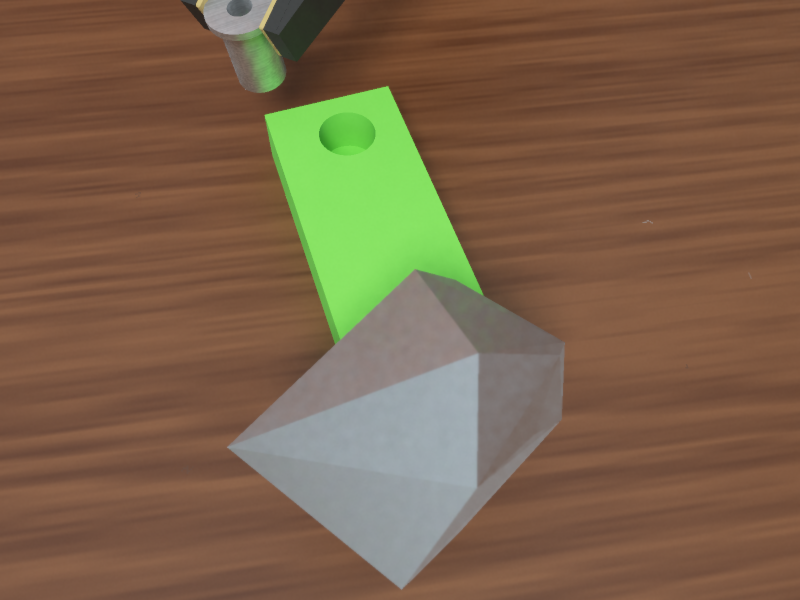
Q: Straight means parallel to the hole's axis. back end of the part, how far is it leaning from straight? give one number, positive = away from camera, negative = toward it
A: -4°
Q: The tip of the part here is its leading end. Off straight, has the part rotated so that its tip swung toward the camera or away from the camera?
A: Away from the camera
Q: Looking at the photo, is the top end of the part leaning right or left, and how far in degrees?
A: Left, 6°
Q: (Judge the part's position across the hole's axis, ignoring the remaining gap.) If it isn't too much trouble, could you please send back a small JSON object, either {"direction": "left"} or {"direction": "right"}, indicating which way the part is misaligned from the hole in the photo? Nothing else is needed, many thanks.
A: {"direction": "left"}
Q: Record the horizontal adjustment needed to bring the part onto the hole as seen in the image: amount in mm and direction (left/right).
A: 20.6 mm right
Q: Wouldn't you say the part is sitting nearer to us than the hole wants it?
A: No
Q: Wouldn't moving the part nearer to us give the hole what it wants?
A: Yes
